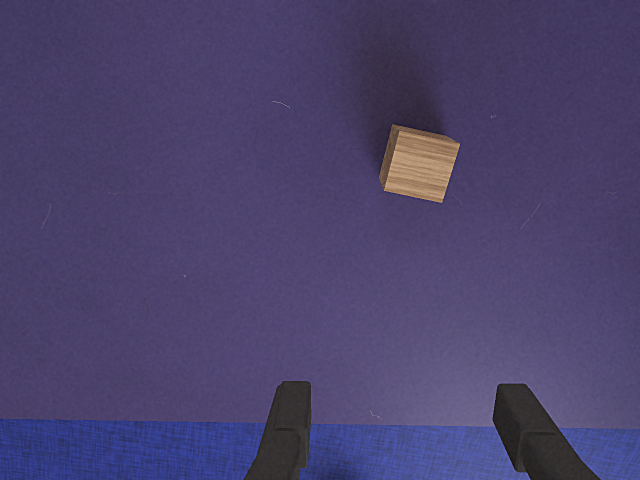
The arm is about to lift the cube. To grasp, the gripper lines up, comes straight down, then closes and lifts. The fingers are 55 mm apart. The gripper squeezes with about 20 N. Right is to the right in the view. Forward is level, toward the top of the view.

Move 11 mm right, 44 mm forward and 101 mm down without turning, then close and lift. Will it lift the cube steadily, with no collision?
Yes.

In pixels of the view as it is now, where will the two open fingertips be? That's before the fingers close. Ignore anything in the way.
(343, 183) and (459, 183)

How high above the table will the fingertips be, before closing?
6 mm
